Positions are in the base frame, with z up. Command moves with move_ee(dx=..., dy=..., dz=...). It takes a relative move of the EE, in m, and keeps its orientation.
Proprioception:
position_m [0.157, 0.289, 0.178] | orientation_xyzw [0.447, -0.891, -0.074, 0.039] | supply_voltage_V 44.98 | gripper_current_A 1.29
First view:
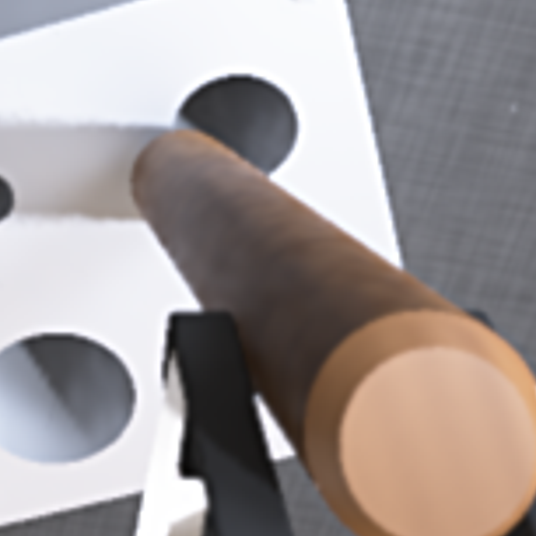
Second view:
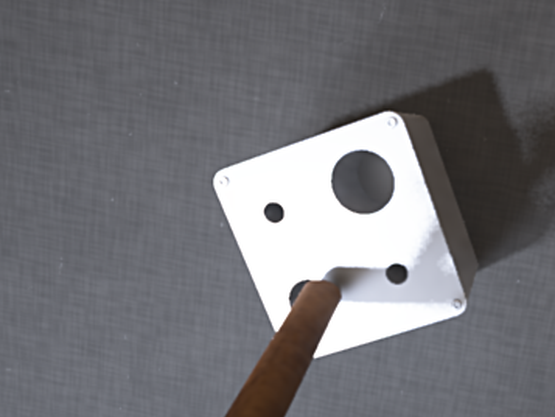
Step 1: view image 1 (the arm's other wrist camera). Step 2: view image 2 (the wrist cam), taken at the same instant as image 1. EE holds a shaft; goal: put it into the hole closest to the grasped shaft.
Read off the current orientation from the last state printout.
[0.447, -0.891, -0.074, 0.039]
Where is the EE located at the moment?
[0.157, 0.289, 0.178]
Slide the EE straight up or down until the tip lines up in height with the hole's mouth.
move_ee(dx=0.000, dy=0.000, dz=-0.005)
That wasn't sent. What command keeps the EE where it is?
move_ee(dx=0.000, dy=0.000, dz=0.000)
